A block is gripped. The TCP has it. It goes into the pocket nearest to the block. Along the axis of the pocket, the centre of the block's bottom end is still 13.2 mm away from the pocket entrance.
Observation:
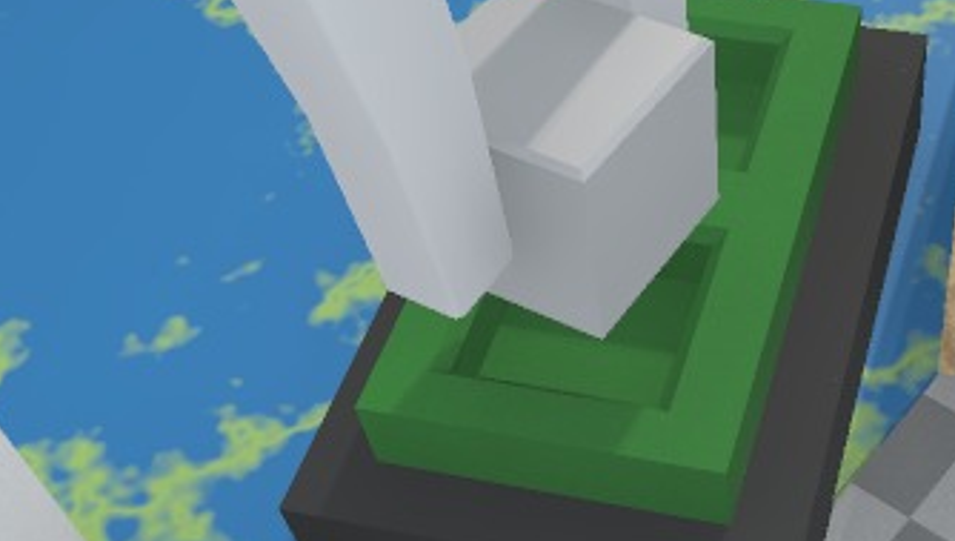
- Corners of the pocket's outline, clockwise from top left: [517, 206], [712, 236], [658, 398], [447, 362]
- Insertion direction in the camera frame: [0.02, 0.60, 0.80]
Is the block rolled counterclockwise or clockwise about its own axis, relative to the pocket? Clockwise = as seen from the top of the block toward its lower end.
Clockwise
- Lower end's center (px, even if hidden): [568, 234]
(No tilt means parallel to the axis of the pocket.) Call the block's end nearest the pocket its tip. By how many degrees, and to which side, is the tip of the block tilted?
2° to the left
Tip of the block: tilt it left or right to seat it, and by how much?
Right by 2°
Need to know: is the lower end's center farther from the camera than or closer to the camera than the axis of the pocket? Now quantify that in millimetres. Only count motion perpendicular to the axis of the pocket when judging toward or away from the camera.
2 mm closer
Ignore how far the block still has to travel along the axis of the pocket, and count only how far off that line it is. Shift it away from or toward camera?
Away
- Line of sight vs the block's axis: 47 deg
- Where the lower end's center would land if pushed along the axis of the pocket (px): [583, 310]
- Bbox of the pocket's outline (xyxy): [447, 206, 712, 398]
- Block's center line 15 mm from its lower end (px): [554, 128]
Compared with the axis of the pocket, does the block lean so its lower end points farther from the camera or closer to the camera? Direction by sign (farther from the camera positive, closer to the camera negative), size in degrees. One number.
-3
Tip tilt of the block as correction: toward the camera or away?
As correction, the tip should be tilted 3° away from the camera.
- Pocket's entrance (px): [584, 297]
